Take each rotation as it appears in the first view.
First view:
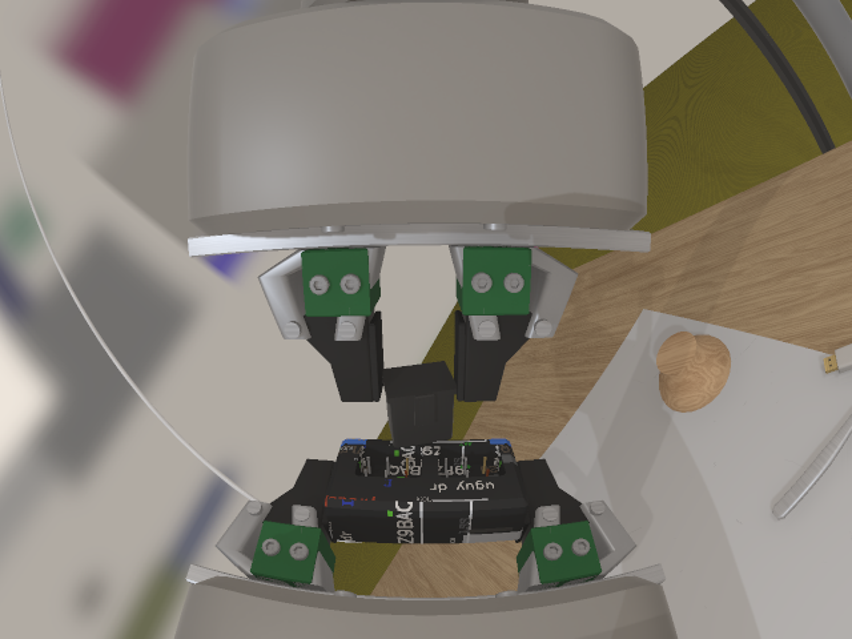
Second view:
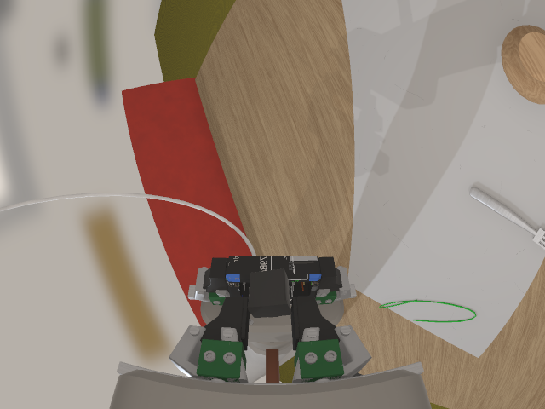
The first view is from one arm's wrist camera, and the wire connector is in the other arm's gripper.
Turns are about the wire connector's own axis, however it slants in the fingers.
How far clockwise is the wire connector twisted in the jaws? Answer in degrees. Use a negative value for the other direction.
-13
